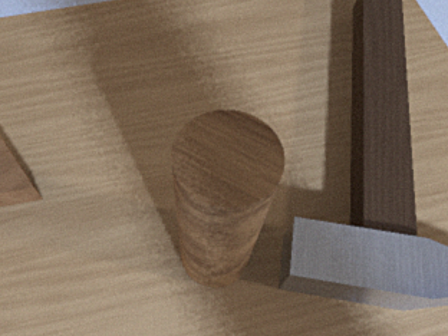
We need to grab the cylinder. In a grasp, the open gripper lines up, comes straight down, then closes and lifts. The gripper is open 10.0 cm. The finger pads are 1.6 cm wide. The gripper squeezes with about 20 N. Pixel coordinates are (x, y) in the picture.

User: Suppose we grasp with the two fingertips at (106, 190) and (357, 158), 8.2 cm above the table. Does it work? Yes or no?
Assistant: Yes
